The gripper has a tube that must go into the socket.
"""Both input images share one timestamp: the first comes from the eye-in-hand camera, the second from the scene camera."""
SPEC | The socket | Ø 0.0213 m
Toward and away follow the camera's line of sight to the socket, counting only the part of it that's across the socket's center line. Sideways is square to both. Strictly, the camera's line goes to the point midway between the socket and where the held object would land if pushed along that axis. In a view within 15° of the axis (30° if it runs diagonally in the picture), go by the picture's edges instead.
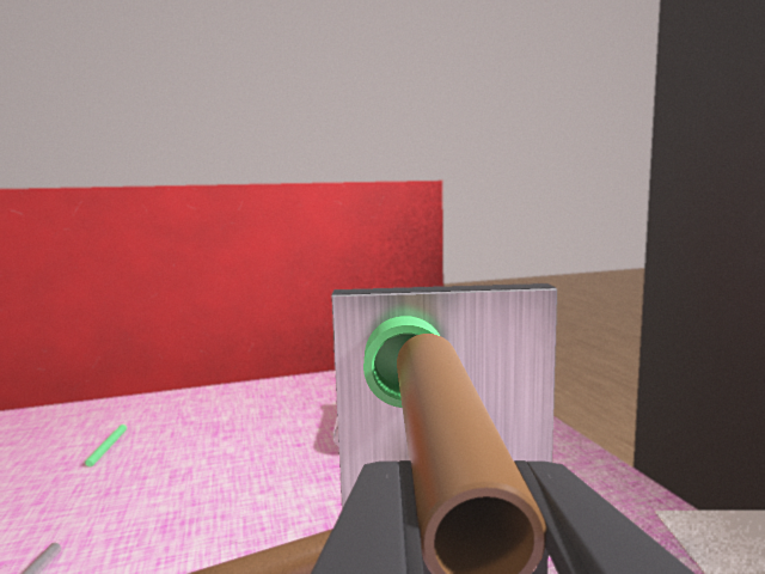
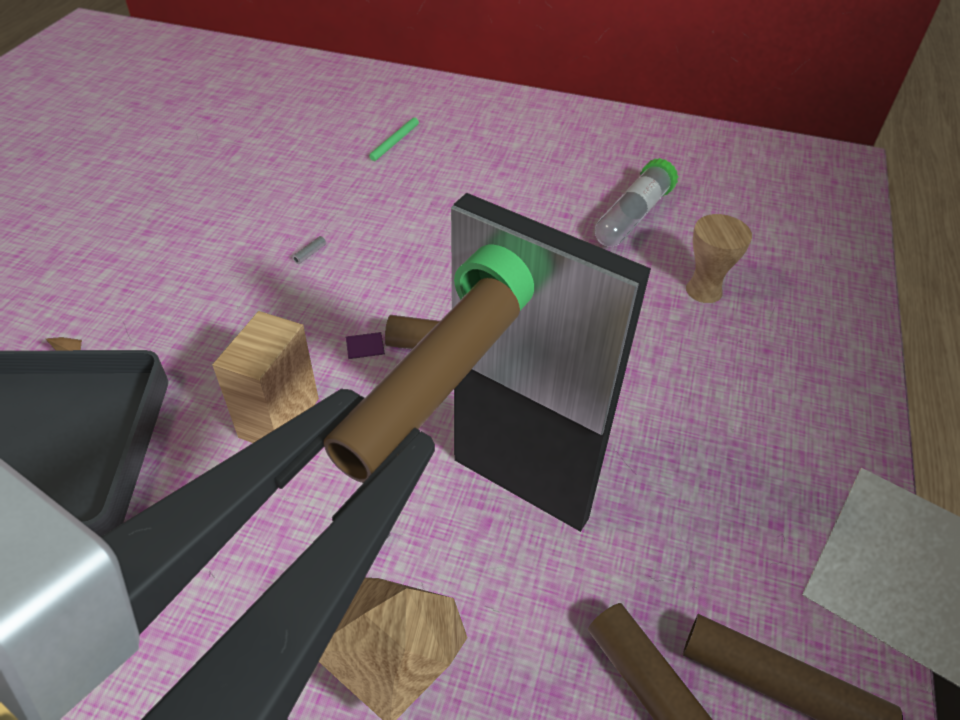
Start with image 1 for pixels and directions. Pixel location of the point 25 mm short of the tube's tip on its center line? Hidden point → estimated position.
(436, 392)

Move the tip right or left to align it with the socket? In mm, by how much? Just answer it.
left, 6.7 mm

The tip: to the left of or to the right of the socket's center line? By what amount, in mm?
right, 6.7 mm

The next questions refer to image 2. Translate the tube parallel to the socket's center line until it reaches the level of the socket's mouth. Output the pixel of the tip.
(499, 297)

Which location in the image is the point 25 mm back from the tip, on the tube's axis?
(459, 341)

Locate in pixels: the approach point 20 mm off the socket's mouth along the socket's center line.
(454, 325)

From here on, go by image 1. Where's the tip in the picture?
(427, 363)

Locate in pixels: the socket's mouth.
(406, 367)

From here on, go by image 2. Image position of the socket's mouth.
(484, 294)

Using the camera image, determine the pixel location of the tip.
(497, 300)

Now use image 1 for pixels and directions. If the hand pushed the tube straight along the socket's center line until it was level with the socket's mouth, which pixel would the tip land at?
(426, 361)

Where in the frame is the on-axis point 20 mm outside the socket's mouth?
(410, 389)

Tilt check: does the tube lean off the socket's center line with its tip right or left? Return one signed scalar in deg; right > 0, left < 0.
0

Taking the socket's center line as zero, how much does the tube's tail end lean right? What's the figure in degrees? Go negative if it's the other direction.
0
